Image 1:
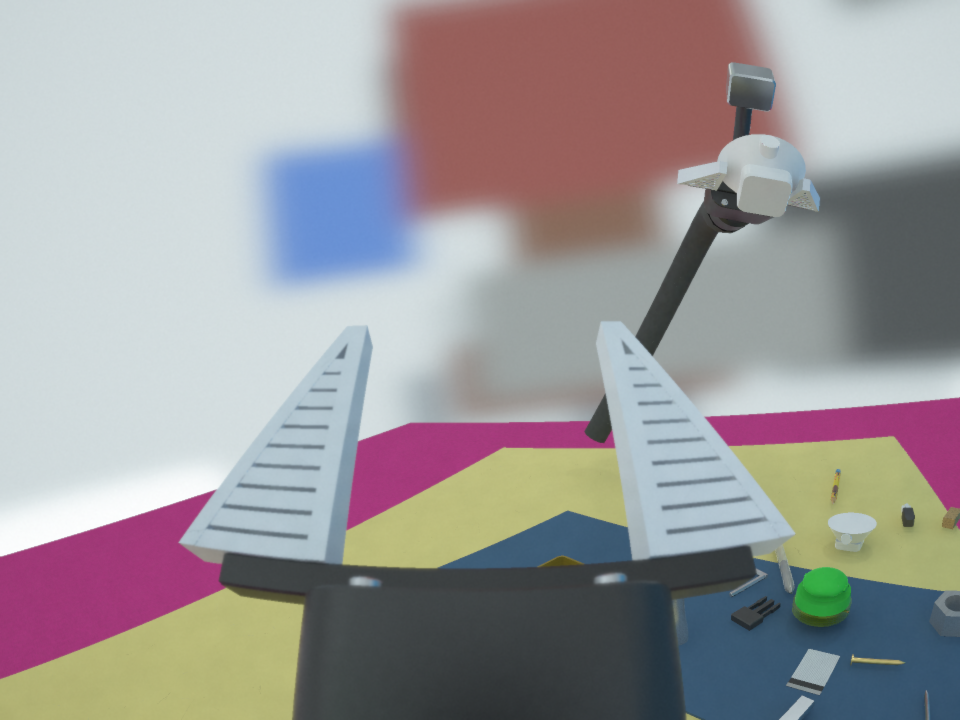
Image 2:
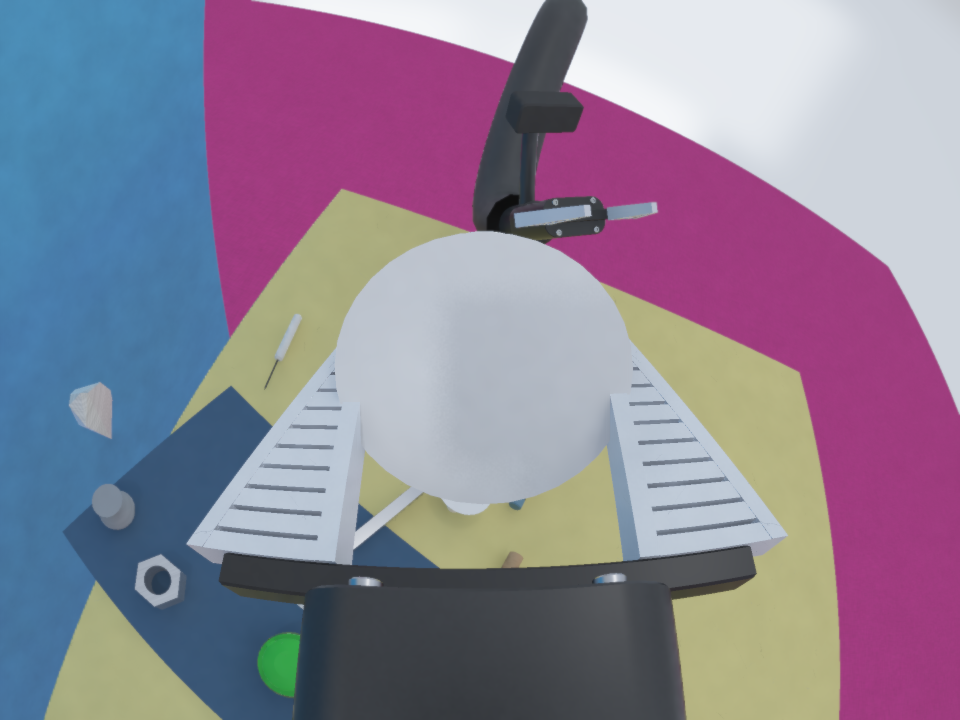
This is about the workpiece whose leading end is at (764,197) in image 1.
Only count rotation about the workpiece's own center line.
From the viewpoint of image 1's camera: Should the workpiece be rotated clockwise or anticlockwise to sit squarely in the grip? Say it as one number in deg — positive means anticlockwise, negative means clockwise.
-2
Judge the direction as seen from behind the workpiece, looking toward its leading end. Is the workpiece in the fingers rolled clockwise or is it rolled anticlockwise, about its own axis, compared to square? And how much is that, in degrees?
2 degrees clockwise
